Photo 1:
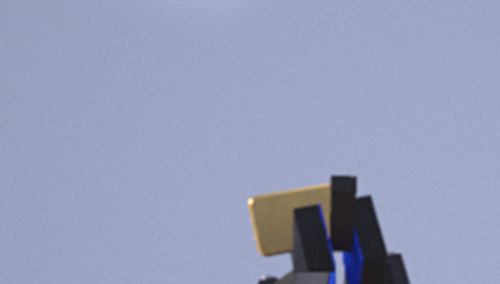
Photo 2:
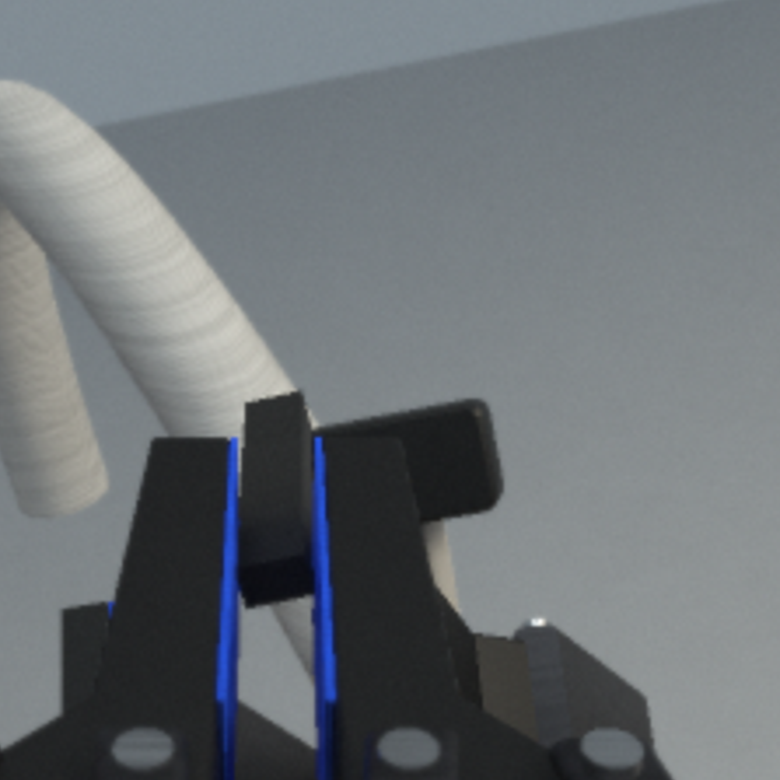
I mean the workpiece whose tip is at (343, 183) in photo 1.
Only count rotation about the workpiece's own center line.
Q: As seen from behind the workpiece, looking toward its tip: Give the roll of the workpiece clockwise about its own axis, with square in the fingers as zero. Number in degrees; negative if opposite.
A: -14
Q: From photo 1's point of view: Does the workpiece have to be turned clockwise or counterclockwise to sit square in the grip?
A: counterclockwise
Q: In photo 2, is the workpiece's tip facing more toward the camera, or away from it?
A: away
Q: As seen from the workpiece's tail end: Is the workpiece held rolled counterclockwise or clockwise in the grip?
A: counterclockwise
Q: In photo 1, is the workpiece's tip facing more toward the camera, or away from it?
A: toward
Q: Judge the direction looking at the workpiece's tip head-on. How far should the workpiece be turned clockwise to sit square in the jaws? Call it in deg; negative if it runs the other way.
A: -14
